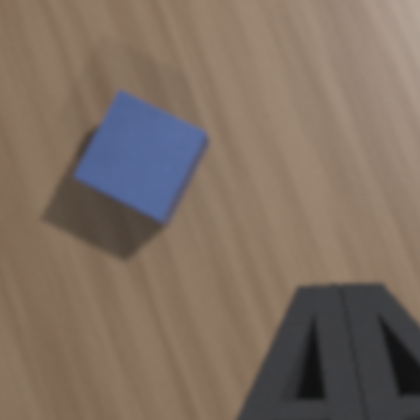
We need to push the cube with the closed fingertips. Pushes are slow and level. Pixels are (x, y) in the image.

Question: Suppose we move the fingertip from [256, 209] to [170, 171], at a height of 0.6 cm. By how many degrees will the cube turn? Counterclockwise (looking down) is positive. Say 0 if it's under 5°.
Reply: 0
